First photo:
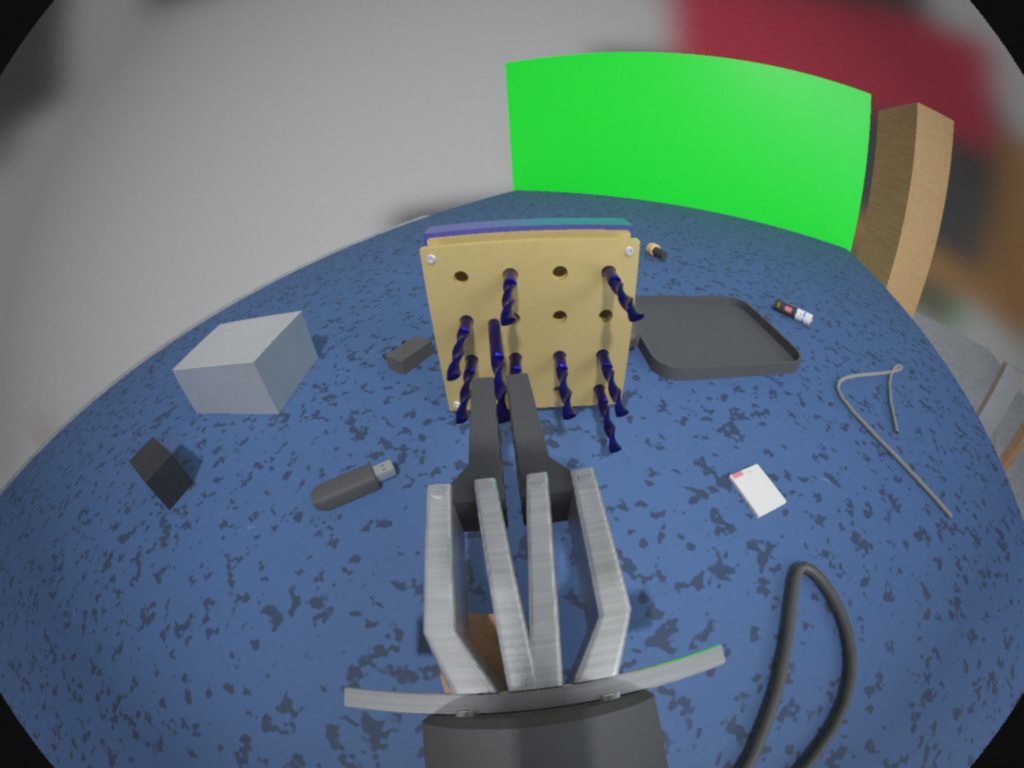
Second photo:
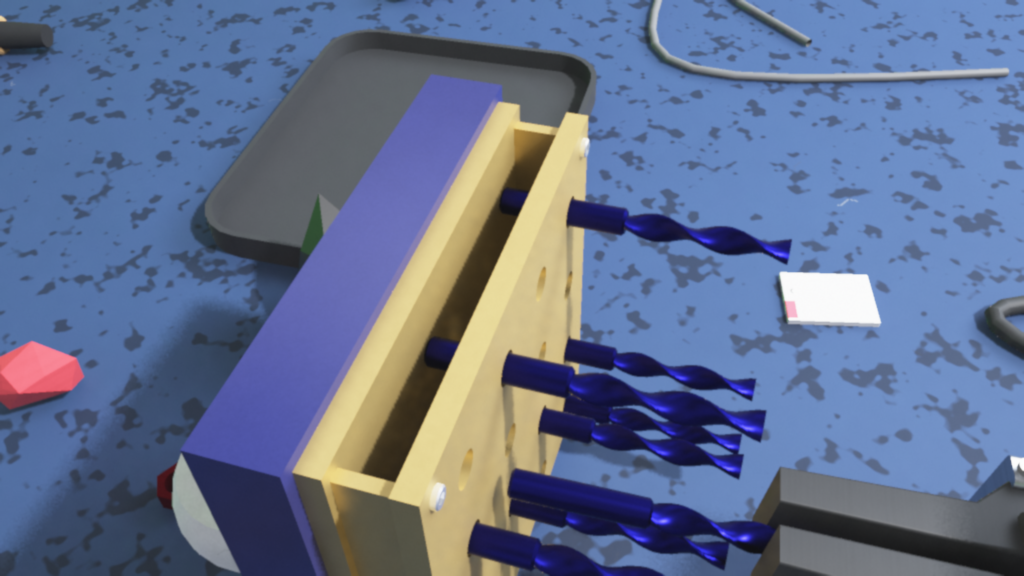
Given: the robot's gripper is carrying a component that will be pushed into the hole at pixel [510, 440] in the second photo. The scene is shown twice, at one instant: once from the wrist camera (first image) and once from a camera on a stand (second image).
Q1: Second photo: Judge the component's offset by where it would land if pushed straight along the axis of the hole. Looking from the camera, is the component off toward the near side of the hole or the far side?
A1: Near side
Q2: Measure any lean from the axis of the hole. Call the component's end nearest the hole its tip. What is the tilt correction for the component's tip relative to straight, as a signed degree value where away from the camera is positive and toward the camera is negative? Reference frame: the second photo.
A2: +8.4°
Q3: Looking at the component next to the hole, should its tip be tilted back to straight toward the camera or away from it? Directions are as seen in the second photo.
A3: Its tip should be tilted back away from the camera.
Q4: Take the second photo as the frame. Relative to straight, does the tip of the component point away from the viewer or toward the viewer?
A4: toward
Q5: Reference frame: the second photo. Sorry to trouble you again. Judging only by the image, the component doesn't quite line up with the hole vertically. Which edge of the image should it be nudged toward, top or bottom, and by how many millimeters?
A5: Top, 8.9 mm
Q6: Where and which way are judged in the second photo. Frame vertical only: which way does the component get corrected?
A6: Toward the top
